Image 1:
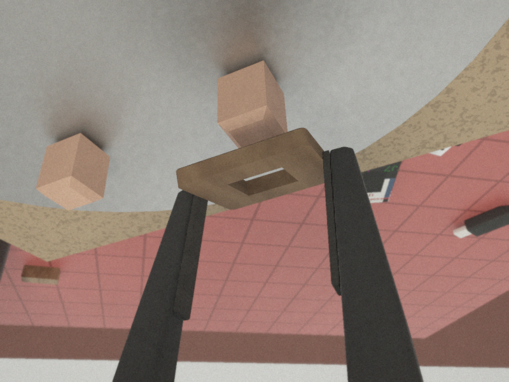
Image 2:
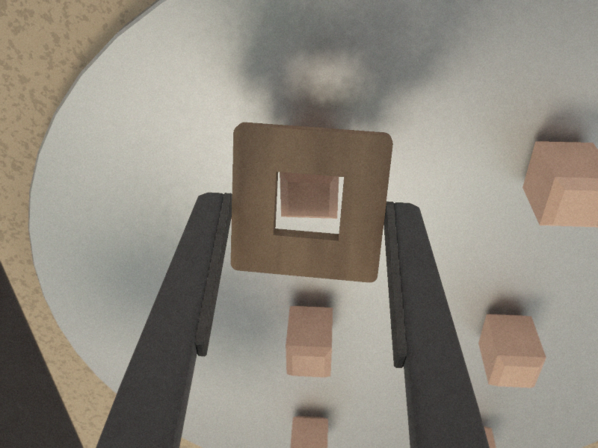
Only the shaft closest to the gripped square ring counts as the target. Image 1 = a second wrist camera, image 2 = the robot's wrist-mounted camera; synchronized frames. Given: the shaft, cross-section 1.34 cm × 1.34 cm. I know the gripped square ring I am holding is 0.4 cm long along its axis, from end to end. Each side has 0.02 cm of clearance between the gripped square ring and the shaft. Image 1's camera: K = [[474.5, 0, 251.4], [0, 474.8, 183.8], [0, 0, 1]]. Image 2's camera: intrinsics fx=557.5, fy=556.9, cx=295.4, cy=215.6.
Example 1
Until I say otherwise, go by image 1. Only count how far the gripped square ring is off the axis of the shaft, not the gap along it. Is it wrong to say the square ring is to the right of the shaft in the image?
No
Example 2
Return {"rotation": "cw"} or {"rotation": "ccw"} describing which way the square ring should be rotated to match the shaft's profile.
{"rotation": "ccw"}
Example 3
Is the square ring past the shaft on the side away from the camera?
Yes
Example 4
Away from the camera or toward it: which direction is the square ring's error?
Away from the camera.
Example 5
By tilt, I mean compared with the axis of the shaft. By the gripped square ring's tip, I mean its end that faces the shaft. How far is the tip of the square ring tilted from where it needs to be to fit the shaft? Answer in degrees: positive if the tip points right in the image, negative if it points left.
-8°
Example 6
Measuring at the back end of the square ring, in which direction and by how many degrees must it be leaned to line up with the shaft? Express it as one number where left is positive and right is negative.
+8°
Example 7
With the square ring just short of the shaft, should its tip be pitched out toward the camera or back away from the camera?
Back away from the camera
